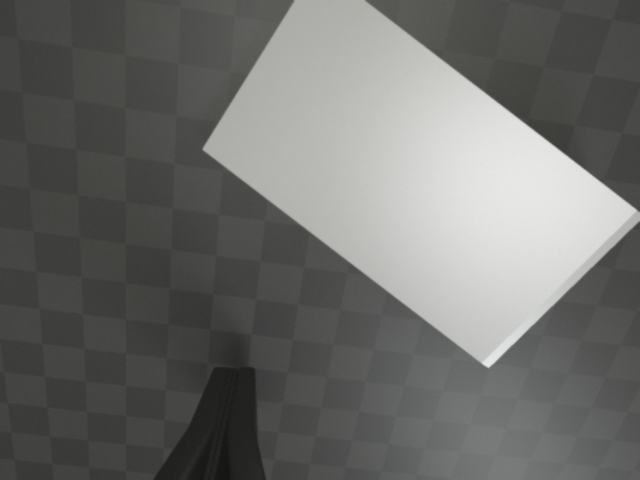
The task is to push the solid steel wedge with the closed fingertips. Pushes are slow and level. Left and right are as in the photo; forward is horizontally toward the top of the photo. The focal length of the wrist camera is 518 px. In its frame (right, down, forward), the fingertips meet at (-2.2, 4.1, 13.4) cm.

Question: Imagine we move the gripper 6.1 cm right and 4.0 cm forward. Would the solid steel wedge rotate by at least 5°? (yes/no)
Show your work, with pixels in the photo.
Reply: The push goes from (236, 399) to (490, 262).
In the photo, it goes mostly right.
The center of mass is at (440, 198). Projected to the push's height, it's at (437, 194).
The push's line passes below the center of mass.
Pushing right, below the center of mass, turns it counterclockwise.
Answer: yes
